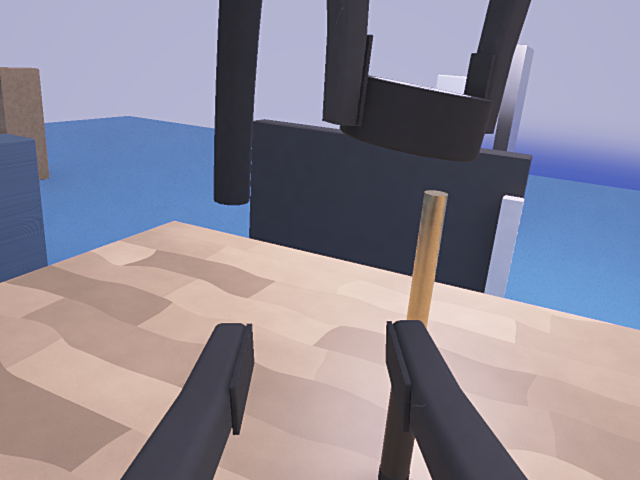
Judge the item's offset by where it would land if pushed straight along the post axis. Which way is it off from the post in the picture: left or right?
Left
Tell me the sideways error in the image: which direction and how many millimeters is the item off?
Left, 12.6 mm
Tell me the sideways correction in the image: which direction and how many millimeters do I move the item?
Right, 12.6 mm
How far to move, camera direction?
16.5 mm toward the camera.
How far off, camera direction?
16.5 mm too far from the camera.
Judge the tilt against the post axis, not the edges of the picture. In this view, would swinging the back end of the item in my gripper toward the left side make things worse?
No
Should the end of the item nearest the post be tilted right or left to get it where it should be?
right
